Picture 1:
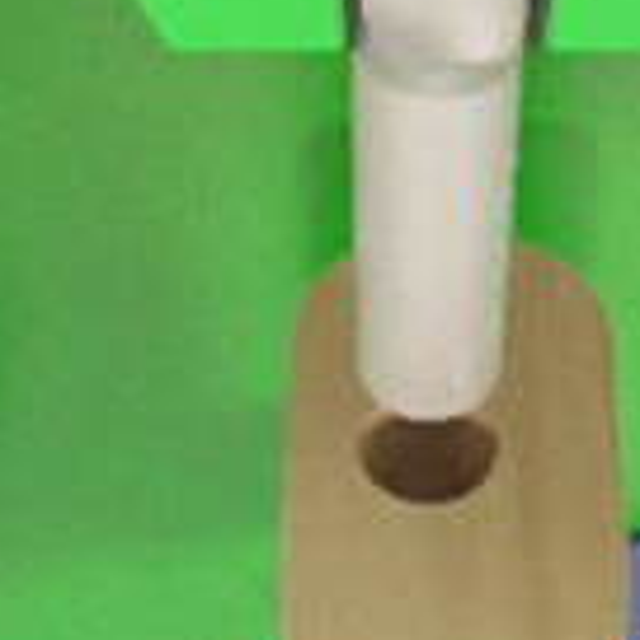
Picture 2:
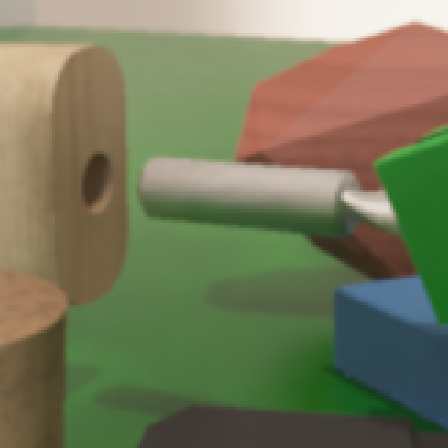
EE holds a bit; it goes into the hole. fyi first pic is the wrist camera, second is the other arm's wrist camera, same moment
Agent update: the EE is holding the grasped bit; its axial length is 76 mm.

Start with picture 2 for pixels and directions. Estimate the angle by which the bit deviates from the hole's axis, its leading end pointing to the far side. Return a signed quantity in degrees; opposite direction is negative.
0
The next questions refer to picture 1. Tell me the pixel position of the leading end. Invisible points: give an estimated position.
(429, 368)
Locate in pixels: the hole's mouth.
(428, 445)
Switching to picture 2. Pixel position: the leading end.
(149, 187)
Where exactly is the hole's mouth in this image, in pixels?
(98, 182)
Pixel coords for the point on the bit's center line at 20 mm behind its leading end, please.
(263, 197)
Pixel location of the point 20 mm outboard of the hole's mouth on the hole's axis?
(206, 192)
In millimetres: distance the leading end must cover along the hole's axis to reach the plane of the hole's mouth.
10 mm
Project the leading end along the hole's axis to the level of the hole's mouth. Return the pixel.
(98, 183)
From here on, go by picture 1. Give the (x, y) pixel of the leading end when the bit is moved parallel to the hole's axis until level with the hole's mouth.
(428, 445)
